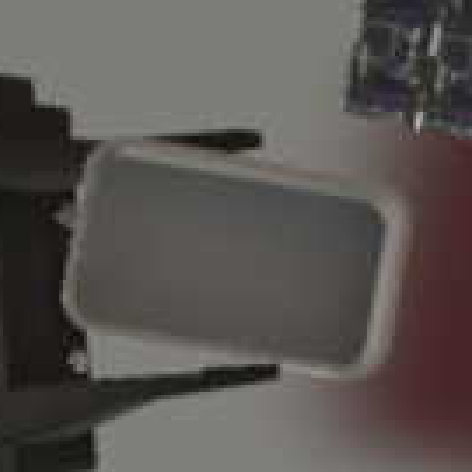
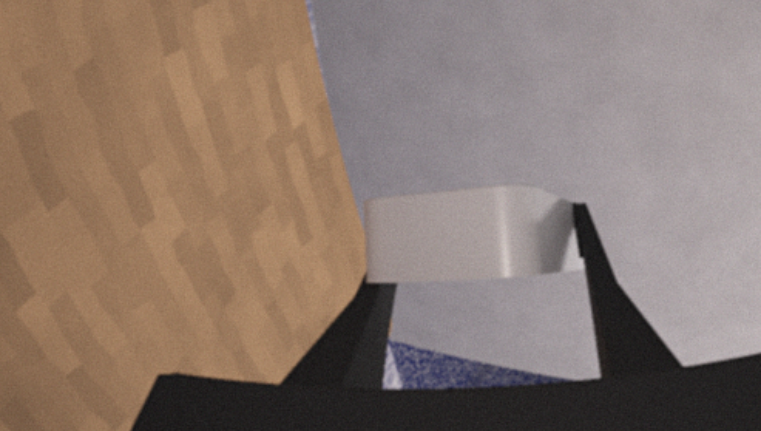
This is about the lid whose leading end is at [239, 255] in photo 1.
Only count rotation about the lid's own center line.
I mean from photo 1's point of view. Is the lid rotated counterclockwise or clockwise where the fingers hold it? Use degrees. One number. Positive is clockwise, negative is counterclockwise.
14
